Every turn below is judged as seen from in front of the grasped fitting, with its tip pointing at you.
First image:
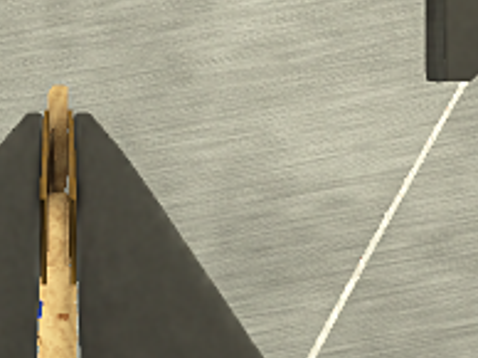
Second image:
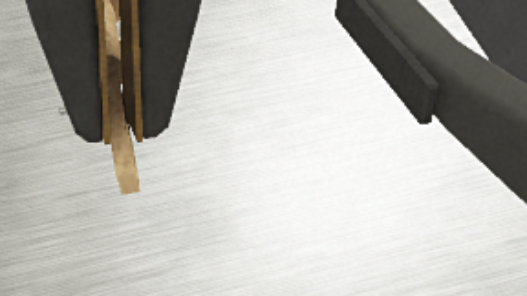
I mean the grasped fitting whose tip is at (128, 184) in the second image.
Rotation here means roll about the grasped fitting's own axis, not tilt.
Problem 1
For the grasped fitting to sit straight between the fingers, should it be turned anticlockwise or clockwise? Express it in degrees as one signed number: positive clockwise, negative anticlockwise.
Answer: 11

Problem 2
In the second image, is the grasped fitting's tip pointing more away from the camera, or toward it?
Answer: Toward
